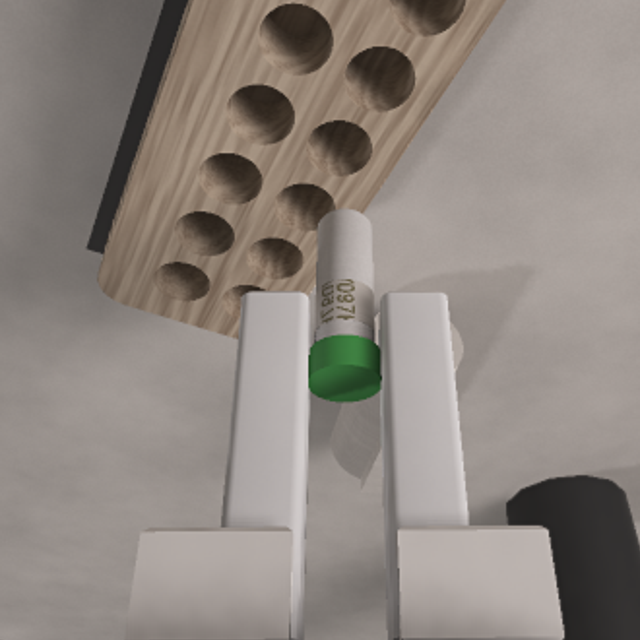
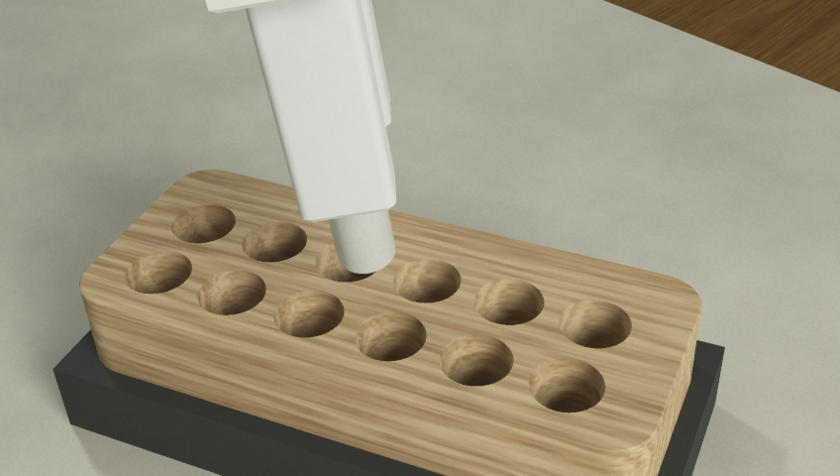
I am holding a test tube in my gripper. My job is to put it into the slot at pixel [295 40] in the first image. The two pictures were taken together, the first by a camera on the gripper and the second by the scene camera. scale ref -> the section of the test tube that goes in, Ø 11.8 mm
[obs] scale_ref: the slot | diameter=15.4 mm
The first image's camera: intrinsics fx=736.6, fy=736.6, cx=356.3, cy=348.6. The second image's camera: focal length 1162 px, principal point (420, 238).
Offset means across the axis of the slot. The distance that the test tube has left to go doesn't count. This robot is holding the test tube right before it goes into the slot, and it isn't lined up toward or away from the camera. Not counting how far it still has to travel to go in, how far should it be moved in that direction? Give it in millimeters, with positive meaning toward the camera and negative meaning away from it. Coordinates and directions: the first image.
+29.2 mm
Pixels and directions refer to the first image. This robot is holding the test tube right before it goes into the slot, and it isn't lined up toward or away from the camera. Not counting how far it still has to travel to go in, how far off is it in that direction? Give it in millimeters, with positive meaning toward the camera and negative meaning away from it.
-29.2 mm
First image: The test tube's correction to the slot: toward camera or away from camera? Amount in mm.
Toward camera, 29.2 mm.
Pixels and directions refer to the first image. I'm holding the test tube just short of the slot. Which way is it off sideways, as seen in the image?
Right.
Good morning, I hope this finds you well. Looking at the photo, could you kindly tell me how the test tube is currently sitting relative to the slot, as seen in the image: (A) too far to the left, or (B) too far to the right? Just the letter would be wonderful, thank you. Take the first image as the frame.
B
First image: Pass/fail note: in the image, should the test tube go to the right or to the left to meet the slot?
To the left
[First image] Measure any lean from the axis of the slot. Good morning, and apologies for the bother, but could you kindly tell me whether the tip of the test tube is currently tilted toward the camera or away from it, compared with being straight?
Toward
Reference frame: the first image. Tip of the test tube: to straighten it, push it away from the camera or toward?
Away
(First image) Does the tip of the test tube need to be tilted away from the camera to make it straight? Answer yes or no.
yes
